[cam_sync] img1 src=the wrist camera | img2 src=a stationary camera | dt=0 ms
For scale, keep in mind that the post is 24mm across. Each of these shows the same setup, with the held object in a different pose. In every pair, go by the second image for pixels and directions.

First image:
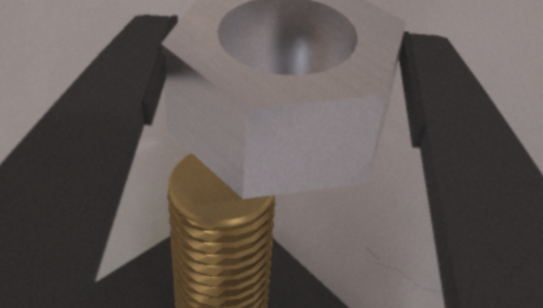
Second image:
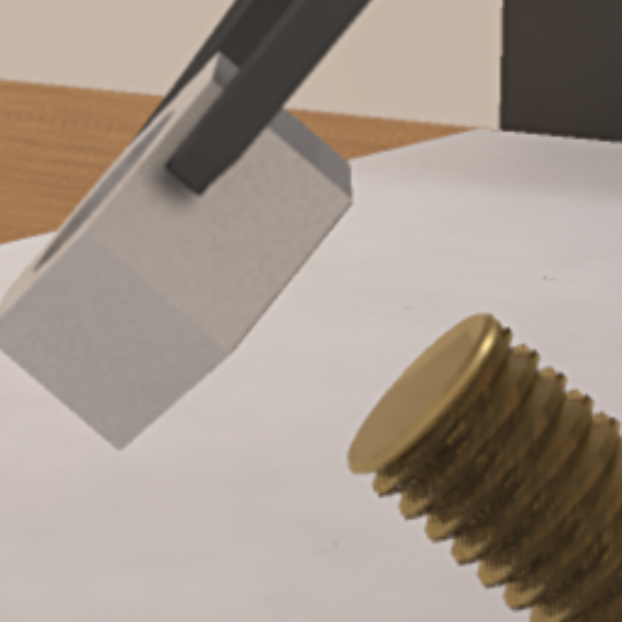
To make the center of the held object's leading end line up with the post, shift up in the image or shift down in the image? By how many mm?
Up, 5.9 mm
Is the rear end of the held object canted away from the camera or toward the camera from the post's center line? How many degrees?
0°
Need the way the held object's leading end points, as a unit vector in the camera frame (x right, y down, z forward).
[0.76, 0.65, -0.01]

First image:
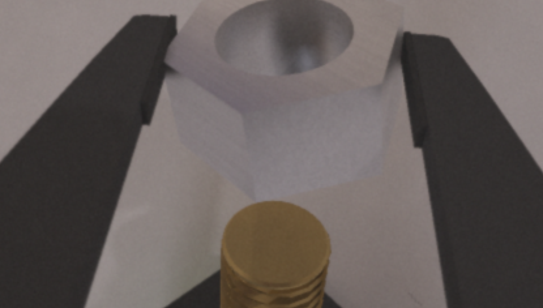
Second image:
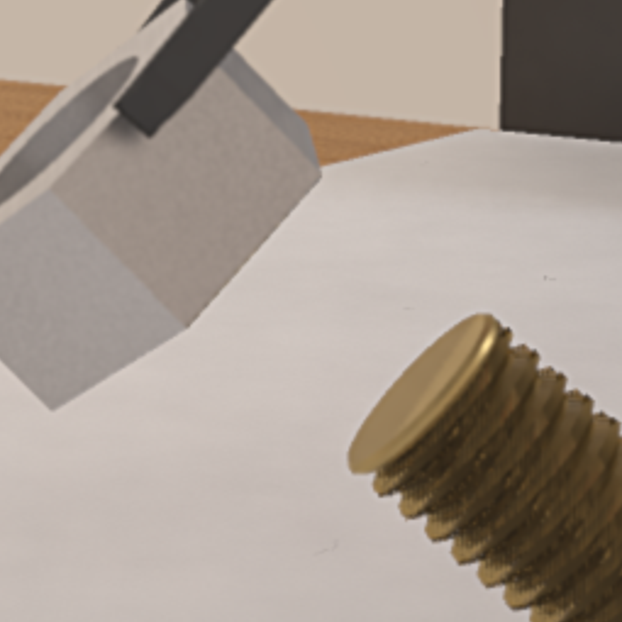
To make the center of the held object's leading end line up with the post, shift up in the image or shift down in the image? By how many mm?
Up, 6.4 mm
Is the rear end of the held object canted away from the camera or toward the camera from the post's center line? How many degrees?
Toward, 7°
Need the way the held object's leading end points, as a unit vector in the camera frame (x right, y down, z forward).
[0.71, 0.70, 0.12]

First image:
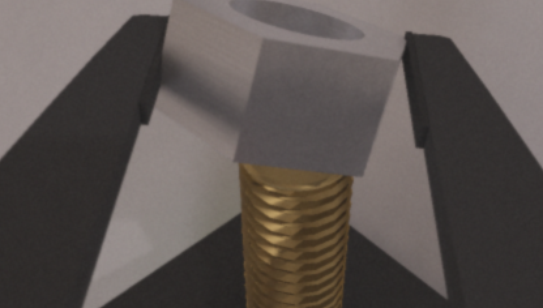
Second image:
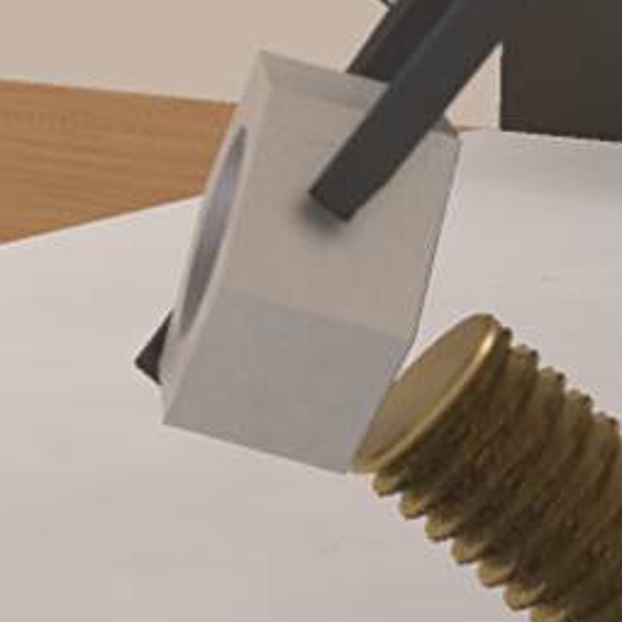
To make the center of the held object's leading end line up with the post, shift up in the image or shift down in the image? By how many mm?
Down, 7.0 mm
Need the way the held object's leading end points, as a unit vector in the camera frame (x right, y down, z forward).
[0.96, 0.27, -0.06]
